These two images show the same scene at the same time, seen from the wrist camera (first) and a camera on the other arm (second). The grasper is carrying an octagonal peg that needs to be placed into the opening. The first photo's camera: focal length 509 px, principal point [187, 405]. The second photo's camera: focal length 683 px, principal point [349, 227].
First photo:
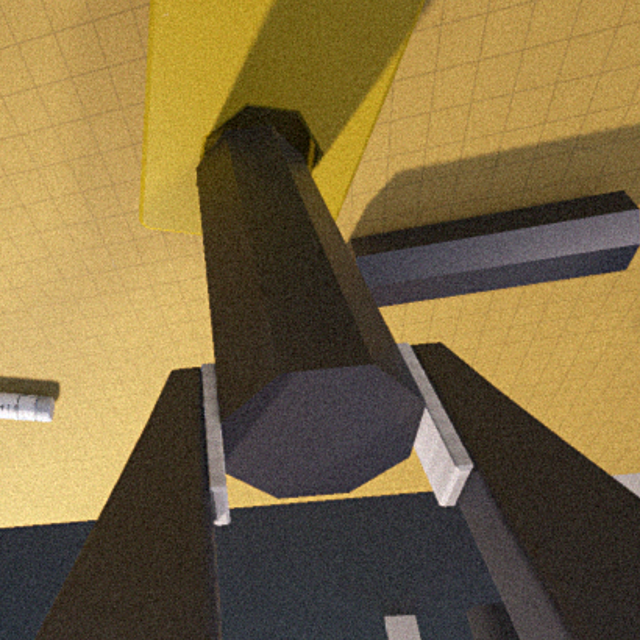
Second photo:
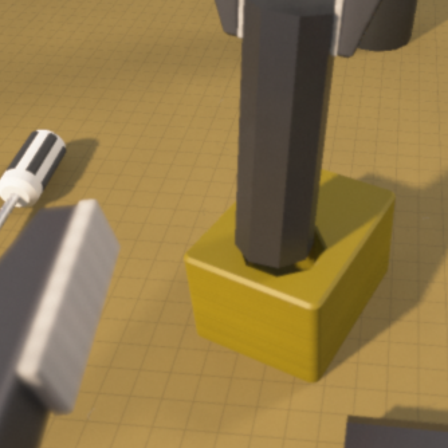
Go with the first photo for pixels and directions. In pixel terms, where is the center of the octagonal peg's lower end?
[248, 183]
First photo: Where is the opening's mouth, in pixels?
[257, 169]
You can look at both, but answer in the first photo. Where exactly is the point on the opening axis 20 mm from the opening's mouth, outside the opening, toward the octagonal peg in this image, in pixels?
[262, 210]
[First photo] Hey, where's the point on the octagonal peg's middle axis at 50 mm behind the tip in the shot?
[274, 277]
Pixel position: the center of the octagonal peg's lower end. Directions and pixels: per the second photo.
[274, 243]
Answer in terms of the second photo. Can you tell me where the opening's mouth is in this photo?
[282, 245]
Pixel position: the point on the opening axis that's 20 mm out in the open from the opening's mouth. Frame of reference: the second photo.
[281, 206]
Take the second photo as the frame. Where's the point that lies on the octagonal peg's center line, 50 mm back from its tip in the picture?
[283, 129]
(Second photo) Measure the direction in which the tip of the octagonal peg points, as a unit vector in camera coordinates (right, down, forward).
[-0.12, 0.82, 0.56]
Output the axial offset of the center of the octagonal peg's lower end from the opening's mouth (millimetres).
2.5 mm
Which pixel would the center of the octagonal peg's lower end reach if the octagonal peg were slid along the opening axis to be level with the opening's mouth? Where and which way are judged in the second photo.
[274, 248]
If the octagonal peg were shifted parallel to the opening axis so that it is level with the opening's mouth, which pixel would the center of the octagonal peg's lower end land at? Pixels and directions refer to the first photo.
[248, 178]
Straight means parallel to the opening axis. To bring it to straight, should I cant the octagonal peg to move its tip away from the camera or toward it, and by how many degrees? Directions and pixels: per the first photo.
Tip toward the camera, 7.4°
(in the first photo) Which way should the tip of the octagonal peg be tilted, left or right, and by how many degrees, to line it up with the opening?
Right, 4.3 degrees
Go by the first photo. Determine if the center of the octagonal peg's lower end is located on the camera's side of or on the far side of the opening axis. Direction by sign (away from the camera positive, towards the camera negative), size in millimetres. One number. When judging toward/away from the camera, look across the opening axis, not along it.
2.1
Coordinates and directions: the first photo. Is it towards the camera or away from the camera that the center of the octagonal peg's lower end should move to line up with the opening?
Towards
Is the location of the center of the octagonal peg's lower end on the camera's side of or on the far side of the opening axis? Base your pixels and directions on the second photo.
Camera's side
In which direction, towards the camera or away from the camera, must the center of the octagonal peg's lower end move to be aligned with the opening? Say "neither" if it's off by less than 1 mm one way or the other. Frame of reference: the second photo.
Away
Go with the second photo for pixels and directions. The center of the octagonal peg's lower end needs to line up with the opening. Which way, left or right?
Right
